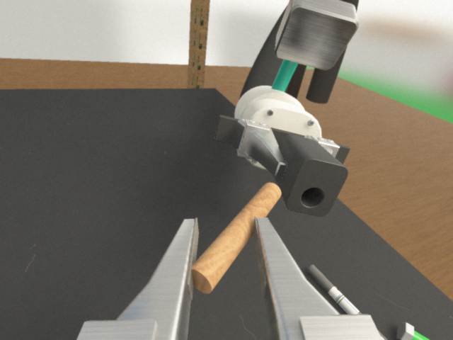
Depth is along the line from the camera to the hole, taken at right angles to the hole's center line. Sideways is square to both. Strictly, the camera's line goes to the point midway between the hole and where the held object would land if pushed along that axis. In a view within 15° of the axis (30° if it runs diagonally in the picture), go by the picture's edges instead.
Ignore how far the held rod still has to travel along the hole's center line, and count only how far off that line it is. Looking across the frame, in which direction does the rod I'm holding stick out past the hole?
To the left.
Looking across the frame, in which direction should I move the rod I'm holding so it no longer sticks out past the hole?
To the right.
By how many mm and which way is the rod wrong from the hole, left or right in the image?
16.8 mm left
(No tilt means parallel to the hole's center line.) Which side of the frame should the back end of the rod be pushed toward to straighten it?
Right
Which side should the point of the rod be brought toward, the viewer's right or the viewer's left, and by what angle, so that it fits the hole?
The viewer's left, 31°
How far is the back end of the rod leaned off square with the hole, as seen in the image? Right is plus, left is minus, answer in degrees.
-31°
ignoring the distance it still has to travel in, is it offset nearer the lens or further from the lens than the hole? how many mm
nearer the lens, 16.8 mm
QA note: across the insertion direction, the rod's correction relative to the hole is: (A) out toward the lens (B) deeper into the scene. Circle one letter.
B
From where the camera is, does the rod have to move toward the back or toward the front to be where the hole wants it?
back
